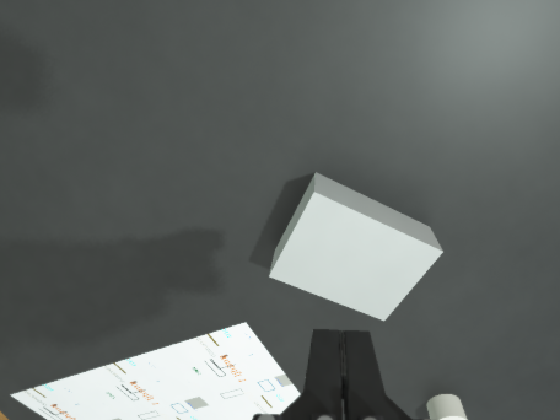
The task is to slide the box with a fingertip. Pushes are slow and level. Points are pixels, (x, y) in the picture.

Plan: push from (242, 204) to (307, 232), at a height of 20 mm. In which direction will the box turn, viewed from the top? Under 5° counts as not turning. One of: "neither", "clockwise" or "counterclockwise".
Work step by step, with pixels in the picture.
In the picture, it goes mostly right.
The center of mass is at (352, 250).
The push's line passes through the center of mass.
Pushing right, through the center of mass, slides it with almost no turn.
Answer: neither
